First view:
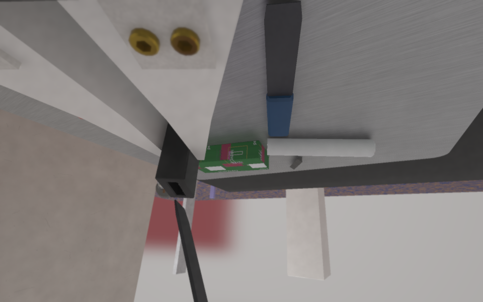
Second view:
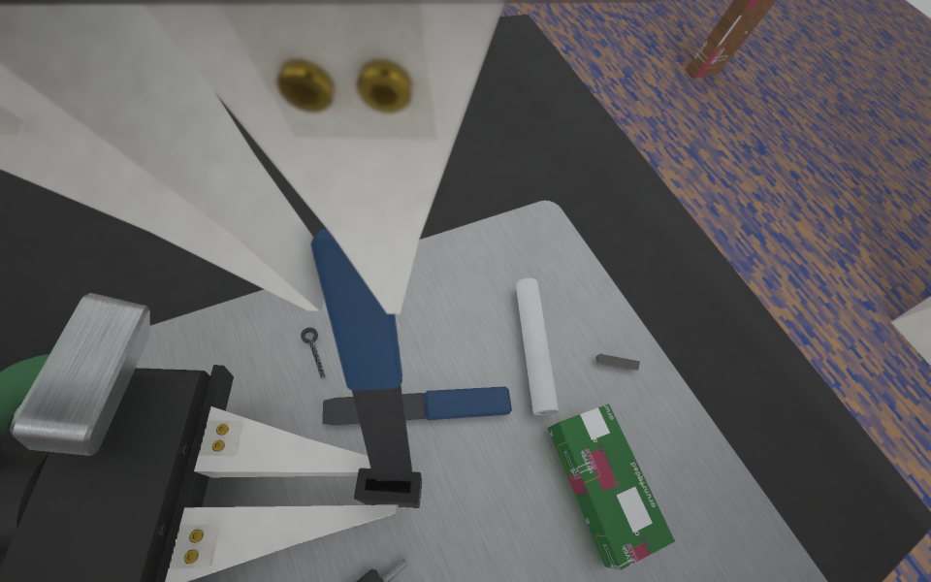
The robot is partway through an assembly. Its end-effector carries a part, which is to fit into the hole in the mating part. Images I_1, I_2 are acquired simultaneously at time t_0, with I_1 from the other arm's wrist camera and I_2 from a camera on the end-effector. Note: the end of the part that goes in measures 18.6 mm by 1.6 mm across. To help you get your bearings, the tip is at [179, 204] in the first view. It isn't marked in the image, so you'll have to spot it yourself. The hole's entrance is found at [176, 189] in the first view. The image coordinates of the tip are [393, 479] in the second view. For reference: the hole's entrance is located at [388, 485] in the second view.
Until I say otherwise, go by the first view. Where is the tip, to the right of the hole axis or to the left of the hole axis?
Right
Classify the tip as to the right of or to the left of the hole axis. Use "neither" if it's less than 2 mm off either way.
Right
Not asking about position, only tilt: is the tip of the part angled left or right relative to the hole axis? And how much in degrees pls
20° left
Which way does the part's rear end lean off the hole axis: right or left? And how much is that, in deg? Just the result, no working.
20° right
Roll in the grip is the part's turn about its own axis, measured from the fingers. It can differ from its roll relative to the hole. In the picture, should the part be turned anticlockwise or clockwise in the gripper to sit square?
clockwise
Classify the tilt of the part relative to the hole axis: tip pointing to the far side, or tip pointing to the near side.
Far side
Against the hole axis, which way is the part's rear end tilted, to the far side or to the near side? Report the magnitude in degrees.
11° to the near side
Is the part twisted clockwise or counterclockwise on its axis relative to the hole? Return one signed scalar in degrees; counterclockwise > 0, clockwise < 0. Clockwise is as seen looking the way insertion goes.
6
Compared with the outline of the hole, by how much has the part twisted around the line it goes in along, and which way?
Anticlockwise, 6°.
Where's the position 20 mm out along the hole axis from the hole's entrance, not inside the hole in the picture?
[169, 228]
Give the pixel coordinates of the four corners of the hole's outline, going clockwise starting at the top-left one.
[166, 182], [176, 182], [185, 195], [176, 195]
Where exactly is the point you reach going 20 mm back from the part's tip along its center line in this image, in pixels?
[188, 242]
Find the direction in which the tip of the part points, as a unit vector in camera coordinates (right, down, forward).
[-0.35, -0.79, 0.51]
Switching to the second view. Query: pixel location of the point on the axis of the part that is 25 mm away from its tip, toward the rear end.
[388, 450]
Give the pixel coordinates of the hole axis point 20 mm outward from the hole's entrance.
[384, 481]
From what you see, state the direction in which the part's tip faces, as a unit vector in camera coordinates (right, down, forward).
[-0.01, 0.79, 0.62]
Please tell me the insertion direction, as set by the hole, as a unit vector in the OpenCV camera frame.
[-0.08, 0.49, 0.87]
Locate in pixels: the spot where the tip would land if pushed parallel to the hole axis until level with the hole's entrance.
[394, 481]
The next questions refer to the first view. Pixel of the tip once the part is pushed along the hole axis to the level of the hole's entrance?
[181, 191]
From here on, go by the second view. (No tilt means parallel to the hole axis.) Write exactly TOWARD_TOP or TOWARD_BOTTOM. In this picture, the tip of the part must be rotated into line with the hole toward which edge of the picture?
TOWARD_TOP
